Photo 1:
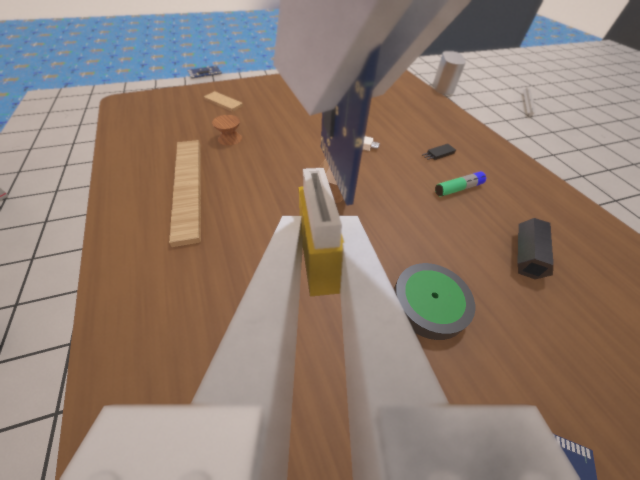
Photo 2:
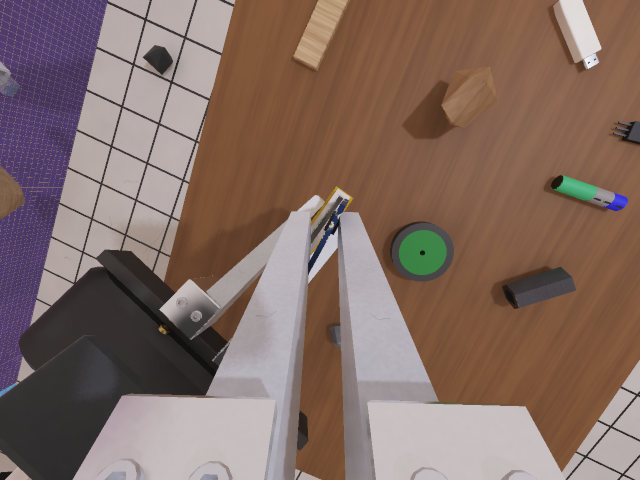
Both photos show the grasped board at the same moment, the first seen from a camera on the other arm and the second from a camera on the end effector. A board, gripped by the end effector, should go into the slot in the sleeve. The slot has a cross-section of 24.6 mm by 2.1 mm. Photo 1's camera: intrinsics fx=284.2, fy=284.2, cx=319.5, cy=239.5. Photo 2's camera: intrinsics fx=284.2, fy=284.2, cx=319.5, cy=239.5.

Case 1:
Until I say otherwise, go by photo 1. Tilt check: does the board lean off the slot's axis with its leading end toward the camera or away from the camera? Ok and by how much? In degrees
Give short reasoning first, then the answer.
If it were straight, the board would be seen about 62° from end-on
It's seen about 52° from end-on
Its tail end leans 62 - 52 = 10° toward the camera, so its leading end points away from the camera
So: away, 10°

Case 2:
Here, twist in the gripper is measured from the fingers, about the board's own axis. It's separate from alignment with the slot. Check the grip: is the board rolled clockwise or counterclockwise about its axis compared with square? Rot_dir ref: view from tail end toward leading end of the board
clockwise

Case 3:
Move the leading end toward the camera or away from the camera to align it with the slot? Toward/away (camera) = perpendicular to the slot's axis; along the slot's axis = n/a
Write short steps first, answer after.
Leading end at (335, 173), slot at (319, 193)
Gap along the axis ≈ 5.5 mm
Pushed straight in, it lands at (334, 192)
Its miss has a component of 1.5 px away from the camera
Scale that way ≈ 1.95 px/mm
Offset = 1.5 / 1.95 = 0.8 mm
So: toward

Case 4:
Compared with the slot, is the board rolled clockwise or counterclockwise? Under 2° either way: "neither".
counterclockwise
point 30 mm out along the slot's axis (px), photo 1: (322, 64)
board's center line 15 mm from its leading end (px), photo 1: (340, 118)
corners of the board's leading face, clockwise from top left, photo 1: (320, 147), (326, 147), (353, 205), (346, 206)
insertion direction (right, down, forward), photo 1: [-0.02, 0.75, 0.66]
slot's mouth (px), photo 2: (324, 220)
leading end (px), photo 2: (332, 225)
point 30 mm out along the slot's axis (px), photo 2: (325, 217)
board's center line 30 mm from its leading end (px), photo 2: (325, 238)
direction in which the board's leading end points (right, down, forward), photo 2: [0.12, -0.18, 0.98]
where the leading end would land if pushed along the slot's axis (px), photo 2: (332, 226)
